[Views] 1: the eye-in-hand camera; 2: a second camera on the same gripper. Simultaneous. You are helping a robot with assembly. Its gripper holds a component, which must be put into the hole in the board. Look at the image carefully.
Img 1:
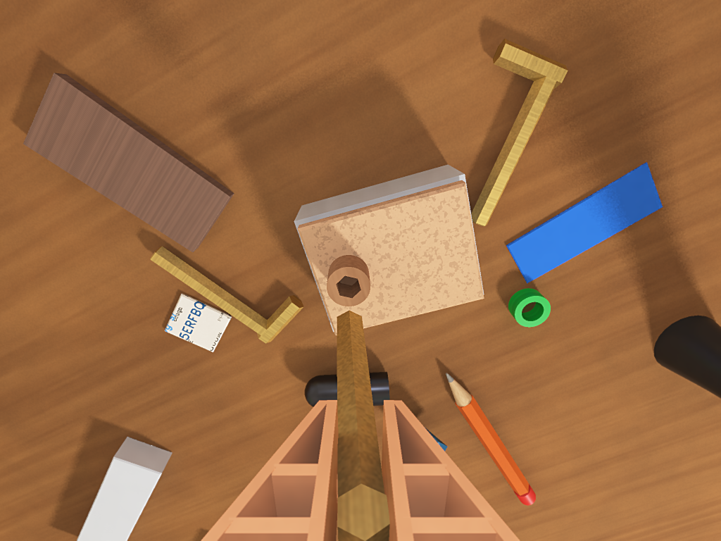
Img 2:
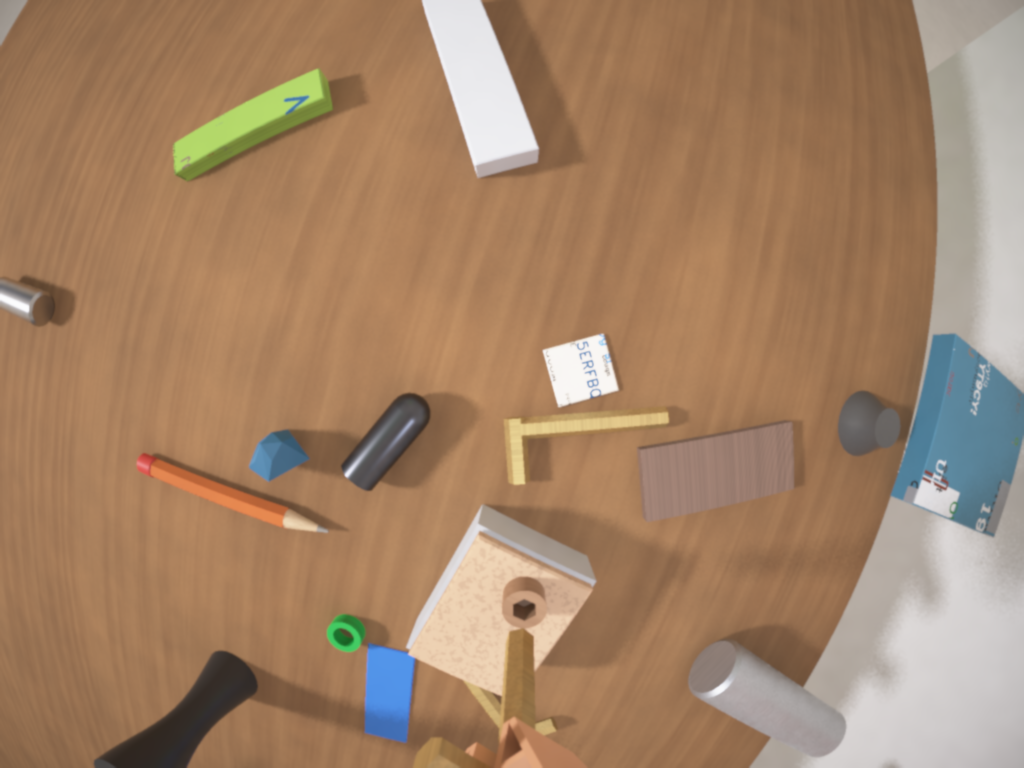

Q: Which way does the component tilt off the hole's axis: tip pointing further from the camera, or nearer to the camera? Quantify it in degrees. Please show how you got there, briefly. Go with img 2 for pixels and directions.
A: If it were straight, the component would be seen about 33° from end-on
It's seen about 35° from end-on
Its tail end leans 35 - 33 = 2° further from the camera, so its tip points nearer to the camera
=> 2° nearer
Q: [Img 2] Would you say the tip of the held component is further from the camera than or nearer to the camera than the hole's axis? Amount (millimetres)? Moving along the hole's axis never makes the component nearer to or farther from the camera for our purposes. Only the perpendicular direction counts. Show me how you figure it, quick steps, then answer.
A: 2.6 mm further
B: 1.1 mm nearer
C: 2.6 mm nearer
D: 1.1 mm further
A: Img 2: tip at [519, 638], hole at [524, 610]
Img 1: tip at [349, 322], hole at [348, 287]
Let g be the gap along the axis, d the offset away from img 2's camera, and s the offset to the right in img 2
s ≈ -1.6 mm
In img 2 it looks 8.6 mm out along the axis: 0.5 g + 0.87 d + 0.01 s = 8.6
In img 1 it looks 10.2 mm out along the axis: 0.44 g - 0.65 d - 0.62 s = 10.2
Solving: g = 19.2 mm, d = -1.1 mm
=> B
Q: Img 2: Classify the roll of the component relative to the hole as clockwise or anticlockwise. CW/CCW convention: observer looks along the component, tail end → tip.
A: clockwise
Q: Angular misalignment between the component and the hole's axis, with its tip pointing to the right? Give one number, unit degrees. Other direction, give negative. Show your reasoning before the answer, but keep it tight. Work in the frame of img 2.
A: Tip at [519, 638]
30 mm back along its center line: [517, 705]
If it were straight, that would be at [520, 703]
The difference has a component of 2.6 px to the left
At about 4.23 px/mm, that's 2.6 / 4.23 = 0.6 mm
Its tail end leans asin(0.6 / 30) = 1° that way, so its tip points to the right
=> 1
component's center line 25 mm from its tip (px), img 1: [352, 376]
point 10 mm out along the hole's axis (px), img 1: [348, 301]
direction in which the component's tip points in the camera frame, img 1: [-0.06, -0.39, 0.92]
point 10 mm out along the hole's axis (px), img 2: [524, 625]
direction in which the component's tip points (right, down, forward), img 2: [0.03, -0.07, 1.00]
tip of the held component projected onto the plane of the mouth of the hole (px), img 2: [519, 606]
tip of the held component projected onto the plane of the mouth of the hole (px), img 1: [349, 292]
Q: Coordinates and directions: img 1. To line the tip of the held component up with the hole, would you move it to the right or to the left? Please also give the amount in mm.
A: 0.3 mm left
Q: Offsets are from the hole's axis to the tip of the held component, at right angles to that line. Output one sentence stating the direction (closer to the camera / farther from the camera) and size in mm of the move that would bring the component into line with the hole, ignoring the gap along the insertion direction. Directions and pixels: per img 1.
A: Move it 2.0 mm closer to the camera.
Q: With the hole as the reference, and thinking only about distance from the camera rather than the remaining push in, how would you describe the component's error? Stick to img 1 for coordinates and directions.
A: Further from the camera than the target
